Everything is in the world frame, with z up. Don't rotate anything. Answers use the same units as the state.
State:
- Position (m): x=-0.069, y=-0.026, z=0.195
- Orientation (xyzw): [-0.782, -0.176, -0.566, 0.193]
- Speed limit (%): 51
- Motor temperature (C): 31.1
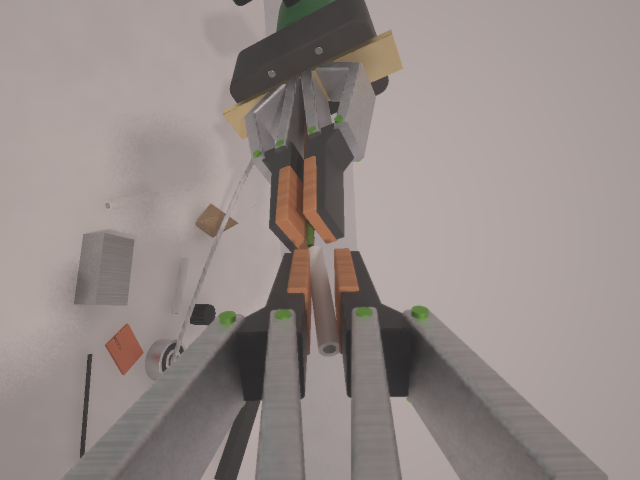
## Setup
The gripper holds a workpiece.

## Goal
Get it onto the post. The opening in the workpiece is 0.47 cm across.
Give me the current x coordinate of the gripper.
-0.069 m
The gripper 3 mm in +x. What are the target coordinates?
x=-0.066, y=-0.026, z=0.195
